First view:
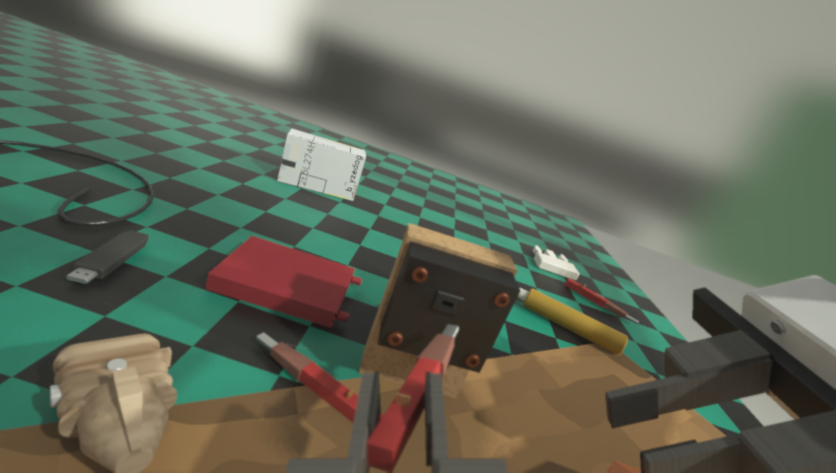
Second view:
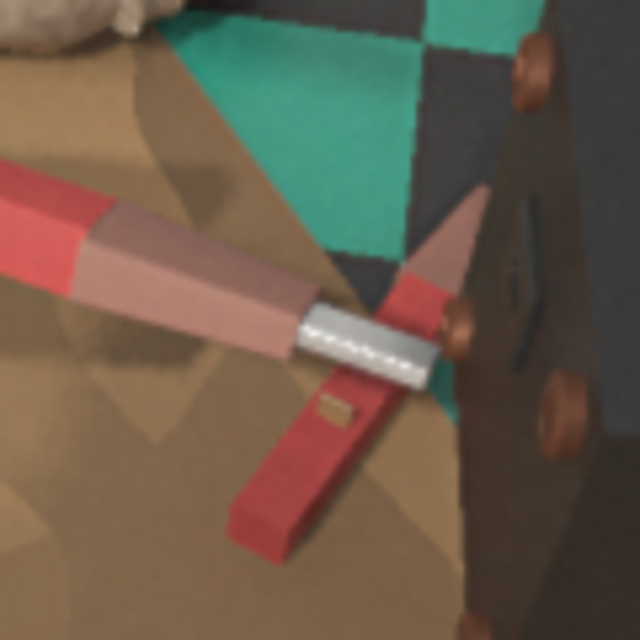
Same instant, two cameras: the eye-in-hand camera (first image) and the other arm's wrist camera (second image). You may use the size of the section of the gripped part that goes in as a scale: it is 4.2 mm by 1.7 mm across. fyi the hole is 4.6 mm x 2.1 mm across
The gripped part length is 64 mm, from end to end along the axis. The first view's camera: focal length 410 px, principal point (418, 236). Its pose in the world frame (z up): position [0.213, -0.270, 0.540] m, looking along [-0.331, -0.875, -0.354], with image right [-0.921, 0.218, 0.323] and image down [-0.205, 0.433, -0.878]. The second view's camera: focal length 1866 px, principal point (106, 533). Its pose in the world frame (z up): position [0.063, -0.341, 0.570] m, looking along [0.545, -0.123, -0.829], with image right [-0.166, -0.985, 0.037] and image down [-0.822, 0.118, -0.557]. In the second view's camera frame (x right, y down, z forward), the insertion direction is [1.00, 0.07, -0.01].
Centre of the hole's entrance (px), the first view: (447, 304)
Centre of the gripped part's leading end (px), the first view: (452, 327)
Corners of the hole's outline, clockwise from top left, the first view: (442, 300), (454, 303), (452, 308), (440, 304)
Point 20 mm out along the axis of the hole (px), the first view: (451, 336)
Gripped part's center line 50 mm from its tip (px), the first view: (402, 416)
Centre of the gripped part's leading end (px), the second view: (431, 367)
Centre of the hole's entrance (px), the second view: (513, 284)
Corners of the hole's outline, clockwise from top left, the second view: (515, 251), (518, 298), (512, 317), (508, 271)
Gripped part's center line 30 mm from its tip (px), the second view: (67, 238)
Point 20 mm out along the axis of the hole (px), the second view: (242, 264)
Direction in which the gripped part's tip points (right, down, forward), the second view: [0.91, 0.35, -0.21]
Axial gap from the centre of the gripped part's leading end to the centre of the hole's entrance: 5.1 mm
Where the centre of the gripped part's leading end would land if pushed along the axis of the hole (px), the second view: (500, 373)
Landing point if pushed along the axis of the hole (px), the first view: (451, 319)
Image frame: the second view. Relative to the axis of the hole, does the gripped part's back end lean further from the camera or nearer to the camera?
Further
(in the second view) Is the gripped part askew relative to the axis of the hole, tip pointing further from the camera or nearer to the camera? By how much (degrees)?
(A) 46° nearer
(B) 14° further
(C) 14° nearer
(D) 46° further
C
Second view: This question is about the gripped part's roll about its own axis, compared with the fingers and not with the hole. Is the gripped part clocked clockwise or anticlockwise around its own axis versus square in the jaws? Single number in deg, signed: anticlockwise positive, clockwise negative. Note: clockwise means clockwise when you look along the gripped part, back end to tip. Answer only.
-1
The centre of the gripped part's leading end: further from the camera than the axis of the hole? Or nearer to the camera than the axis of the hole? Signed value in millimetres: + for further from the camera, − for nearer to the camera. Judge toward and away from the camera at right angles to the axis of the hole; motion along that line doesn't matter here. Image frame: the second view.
1.8
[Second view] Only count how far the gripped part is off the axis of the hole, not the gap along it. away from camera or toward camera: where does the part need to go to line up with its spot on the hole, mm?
toward camera, 1.8 mm
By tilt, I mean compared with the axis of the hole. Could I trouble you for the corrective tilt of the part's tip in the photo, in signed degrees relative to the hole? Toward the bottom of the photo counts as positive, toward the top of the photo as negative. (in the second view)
-15°
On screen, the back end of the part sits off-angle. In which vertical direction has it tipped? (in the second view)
Up
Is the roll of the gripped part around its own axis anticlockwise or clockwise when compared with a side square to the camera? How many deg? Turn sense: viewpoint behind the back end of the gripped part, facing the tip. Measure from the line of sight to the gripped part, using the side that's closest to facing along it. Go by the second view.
Unclear from this view: somewhere between 53° clockwise and 8° clockwise. A closer look or another angle would help.
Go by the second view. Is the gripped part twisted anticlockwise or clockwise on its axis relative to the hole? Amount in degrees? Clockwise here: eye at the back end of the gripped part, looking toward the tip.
Anticlockwise, 19°
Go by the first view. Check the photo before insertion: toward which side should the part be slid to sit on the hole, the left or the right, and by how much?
The left, 0.8 mm
